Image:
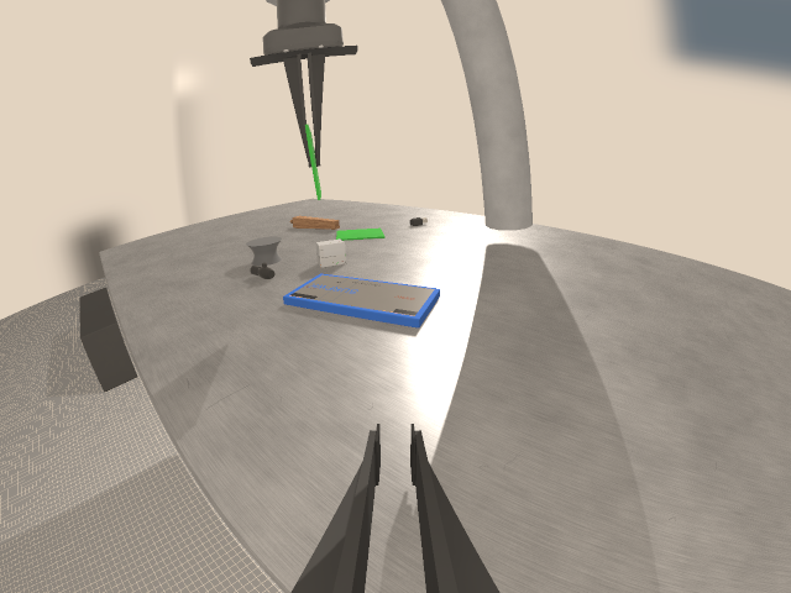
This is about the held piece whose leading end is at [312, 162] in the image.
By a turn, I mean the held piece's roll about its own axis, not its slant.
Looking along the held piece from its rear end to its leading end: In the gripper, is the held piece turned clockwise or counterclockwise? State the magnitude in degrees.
clockwise, 2.9°
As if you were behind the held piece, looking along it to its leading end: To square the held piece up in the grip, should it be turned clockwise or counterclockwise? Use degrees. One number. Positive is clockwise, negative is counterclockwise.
-2.9
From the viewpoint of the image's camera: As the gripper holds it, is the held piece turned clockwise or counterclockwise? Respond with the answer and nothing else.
counterclockwise
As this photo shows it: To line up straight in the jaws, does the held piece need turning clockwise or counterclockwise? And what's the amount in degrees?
clockwise, 2.9°
